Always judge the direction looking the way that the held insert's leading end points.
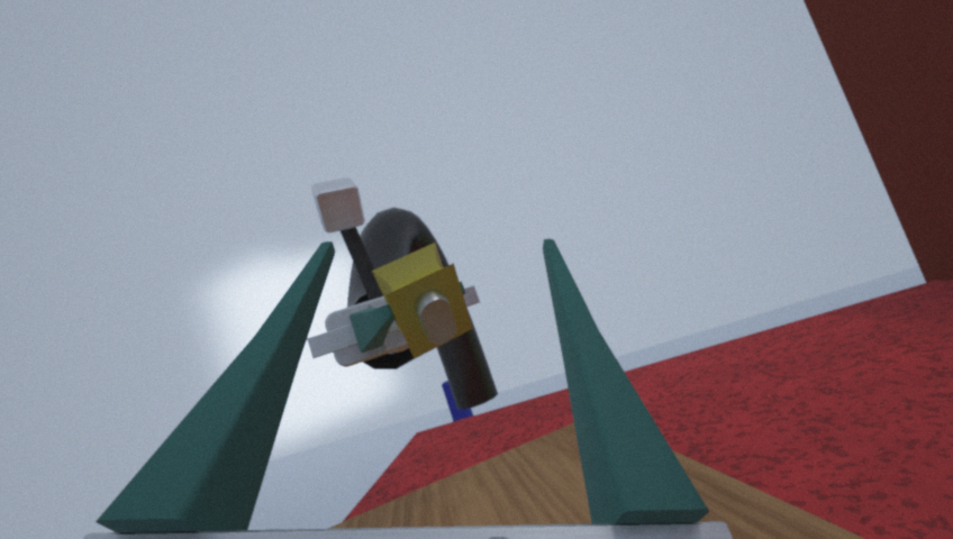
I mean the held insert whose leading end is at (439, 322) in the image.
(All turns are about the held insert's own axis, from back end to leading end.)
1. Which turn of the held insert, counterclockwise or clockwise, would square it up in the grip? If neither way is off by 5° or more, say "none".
counterclockwise
